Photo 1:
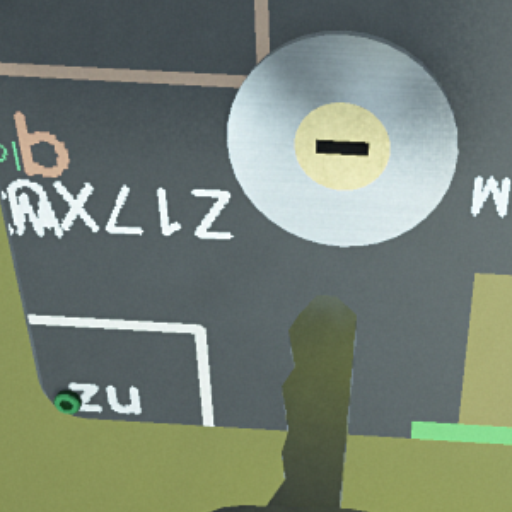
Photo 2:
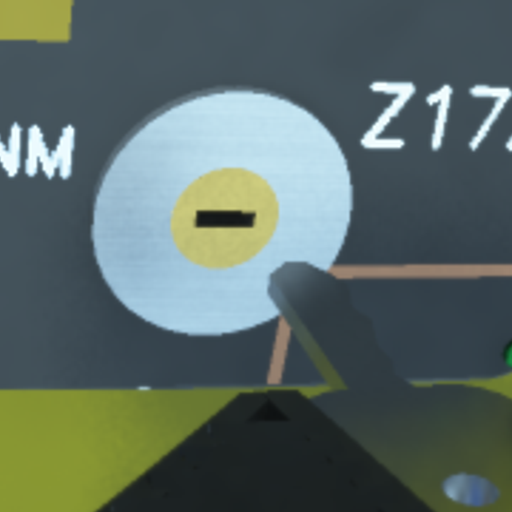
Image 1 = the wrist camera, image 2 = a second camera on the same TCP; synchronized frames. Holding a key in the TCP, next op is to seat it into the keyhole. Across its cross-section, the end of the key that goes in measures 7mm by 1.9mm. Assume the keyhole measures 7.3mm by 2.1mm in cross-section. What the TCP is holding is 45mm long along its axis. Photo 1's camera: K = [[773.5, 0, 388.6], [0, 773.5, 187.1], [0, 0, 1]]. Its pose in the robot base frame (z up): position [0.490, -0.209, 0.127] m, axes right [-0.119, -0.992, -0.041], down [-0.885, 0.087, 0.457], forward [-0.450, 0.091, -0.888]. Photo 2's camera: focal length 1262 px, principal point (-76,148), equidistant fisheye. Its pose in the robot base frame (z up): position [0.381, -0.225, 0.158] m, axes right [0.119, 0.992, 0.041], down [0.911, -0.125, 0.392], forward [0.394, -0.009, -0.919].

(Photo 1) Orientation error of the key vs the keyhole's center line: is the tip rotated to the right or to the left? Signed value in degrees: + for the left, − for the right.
2

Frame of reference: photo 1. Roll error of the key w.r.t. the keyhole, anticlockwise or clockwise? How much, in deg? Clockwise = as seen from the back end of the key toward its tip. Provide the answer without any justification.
Anticlockwise, 2°

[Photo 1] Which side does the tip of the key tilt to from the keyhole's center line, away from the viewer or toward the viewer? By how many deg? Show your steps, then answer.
Tip at (326,302)
20 mm back along its center line: (305,453)
If it were straight, that would be at (300,437)
The difference has a component of 15.4 px away from the viewer
At about 8.35 px/mm, that's 15.4 / 8.35 = 1.8 mm
Its back end leans asin(1.8 / 20) = 5° that way, so its tip points toward the viewer
Answer: Toward, 5°

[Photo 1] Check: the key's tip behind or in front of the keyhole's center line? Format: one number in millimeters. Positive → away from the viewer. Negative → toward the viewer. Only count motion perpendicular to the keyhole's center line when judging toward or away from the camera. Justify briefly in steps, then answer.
Photo 1: tip at (326,302), keyhole at (342,147)
Photo 2: tip at (294,270), keyhole at (225,219)
Let g be the gap along the axis, d the offset away from photo 1's camera, and s the offset to the right in photo 1
s ≈ 2.0 mm
In photo 1 it looks 16.9 mm out along the axis: 0.42 g + 0.91 d - 0.02 s = 16.9
In photo 2 it looks 7.6 mm out along the axis: 0.51 g - 0.62 d - 0.6 s = 7.6
Solving: g = 25.5 mm, d = 6.8 mm
Answer: 6.8
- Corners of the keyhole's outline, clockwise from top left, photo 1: (315,139), (369,142), (368,156), (315,153)
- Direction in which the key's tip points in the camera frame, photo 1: [0.03, -0.54, 0.84]
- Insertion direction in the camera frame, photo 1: [0.04, -0.46, 0.89]
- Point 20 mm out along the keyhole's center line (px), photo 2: (274,305)
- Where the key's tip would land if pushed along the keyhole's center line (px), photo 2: (226,162)
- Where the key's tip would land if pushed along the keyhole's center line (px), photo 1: (347,194)
